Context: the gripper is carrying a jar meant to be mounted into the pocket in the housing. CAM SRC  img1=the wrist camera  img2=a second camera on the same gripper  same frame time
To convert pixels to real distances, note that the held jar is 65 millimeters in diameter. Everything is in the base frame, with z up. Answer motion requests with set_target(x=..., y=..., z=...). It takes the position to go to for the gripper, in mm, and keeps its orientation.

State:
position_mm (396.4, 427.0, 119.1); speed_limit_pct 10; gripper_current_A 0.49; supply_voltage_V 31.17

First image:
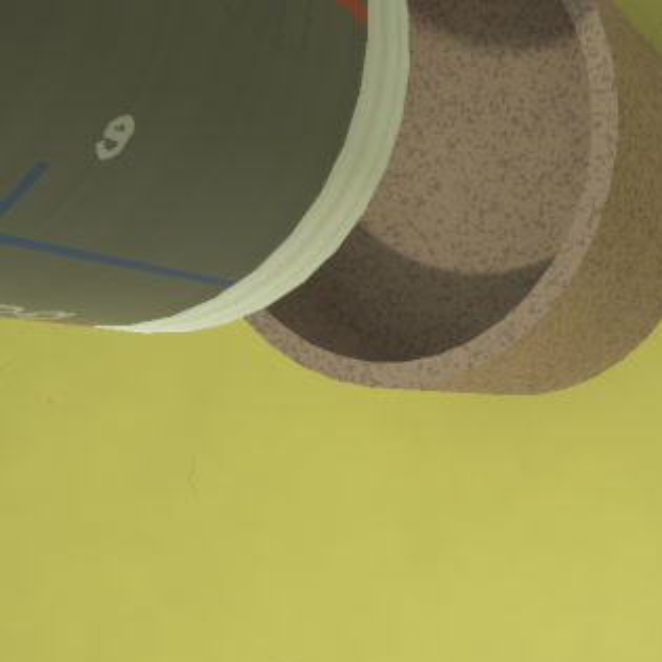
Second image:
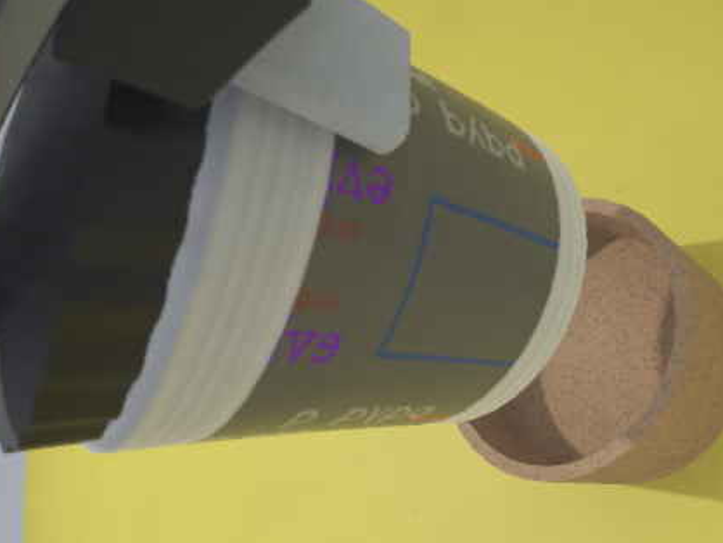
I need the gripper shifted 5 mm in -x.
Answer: set_target(x=391.4, y=427.0, z=119.1)

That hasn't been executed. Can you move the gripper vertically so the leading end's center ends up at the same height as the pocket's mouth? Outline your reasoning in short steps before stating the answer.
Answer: Now at (396.4, 427.0, 119.1)
Move by (0.0, 0.0, -36.5)
x: 396.4 + 0.0 = 396.4
y: 427.0 + 0.0 = 427.0
z: 119.1 - 36.5 = 82.6
Answer: set_target(x=396.4, y=427.0, z=82.6)
